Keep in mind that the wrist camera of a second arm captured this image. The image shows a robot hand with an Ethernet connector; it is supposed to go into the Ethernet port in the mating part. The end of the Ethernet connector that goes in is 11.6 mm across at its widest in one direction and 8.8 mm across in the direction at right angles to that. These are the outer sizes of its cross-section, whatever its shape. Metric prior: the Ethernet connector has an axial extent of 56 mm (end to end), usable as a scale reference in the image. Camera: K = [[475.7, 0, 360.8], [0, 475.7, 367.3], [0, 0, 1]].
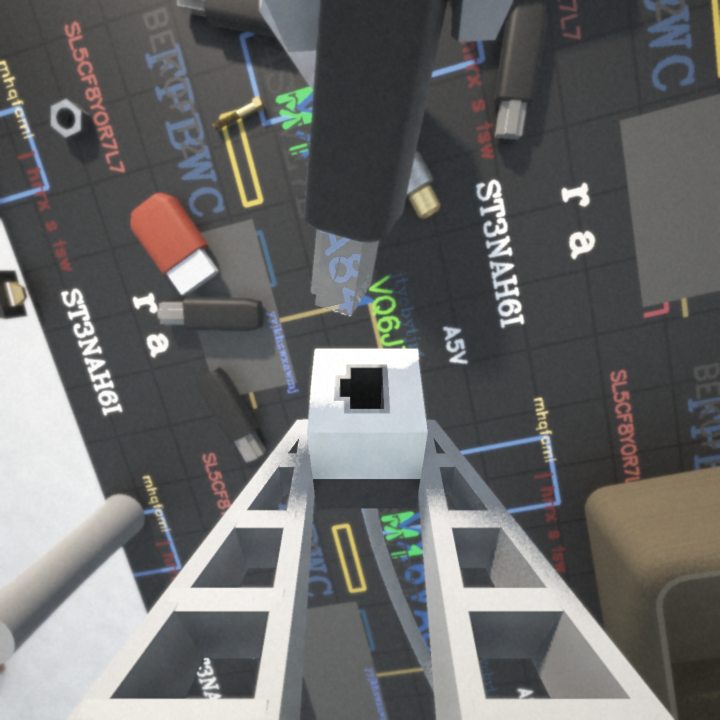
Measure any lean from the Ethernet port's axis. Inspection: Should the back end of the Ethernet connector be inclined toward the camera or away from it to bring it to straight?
The back end should be inclined 4° toward the camera.

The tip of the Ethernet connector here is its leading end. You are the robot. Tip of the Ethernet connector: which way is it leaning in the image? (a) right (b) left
b

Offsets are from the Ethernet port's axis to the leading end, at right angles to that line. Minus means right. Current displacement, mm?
4.2 mm

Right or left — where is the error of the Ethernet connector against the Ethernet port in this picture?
Left

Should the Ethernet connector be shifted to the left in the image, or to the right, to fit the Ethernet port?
It should be shifted to the right.

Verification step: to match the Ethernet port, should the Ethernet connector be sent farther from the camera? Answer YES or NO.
NO

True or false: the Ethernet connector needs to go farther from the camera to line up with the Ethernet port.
False

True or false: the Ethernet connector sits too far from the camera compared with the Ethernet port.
True

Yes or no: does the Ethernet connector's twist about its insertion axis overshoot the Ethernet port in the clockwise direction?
Yes

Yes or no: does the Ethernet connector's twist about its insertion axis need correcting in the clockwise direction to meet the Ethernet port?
No

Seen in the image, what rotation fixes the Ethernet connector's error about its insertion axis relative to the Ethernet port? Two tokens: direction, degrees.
anticlockwise 18
